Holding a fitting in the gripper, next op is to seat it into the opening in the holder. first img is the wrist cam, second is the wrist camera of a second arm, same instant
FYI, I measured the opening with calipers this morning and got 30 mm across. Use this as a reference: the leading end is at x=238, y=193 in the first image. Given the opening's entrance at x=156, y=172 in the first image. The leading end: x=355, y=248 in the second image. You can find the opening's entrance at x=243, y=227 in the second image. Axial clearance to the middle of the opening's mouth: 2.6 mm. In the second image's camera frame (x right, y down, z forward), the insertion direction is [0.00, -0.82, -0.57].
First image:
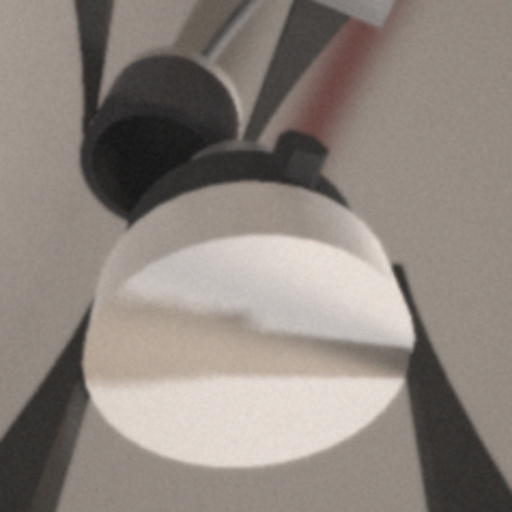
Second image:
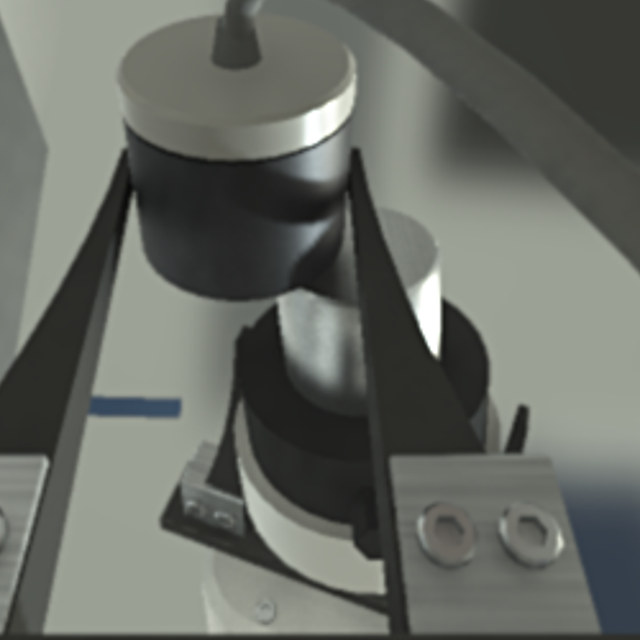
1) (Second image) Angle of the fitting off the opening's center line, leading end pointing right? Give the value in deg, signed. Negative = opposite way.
-6
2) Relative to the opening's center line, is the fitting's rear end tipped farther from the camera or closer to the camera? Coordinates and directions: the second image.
Closer
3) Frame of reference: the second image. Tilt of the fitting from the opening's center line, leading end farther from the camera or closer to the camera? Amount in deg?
Farther, 6°
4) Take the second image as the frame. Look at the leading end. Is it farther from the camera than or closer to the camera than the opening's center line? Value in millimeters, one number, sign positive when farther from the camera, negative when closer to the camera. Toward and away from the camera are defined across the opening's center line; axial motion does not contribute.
-2.1
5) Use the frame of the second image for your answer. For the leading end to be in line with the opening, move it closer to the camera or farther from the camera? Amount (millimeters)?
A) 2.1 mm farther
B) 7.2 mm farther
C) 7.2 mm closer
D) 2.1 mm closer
A
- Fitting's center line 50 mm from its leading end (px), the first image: x=252, y=339
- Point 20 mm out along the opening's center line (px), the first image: x=139, y=222
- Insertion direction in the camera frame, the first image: [-0.01, -0.65, 0.76]
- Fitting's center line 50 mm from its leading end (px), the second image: x=365, y=442
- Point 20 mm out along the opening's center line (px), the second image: x=246, y=306
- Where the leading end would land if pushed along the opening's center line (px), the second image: x=356, y=237
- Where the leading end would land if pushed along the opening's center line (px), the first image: x=239, y=187
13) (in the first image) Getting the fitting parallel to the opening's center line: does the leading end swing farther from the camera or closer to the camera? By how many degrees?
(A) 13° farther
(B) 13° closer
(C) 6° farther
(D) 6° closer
D
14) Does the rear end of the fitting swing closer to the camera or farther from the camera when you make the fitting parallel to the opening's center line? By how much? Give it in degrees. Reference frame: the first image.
Farther, 6°
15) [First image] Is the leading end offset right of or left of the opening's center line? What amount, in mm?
Right, 19.9 mm
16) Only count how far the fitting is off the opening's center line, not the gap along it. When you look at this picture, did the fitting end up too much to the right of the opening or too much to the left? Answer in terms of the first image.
right
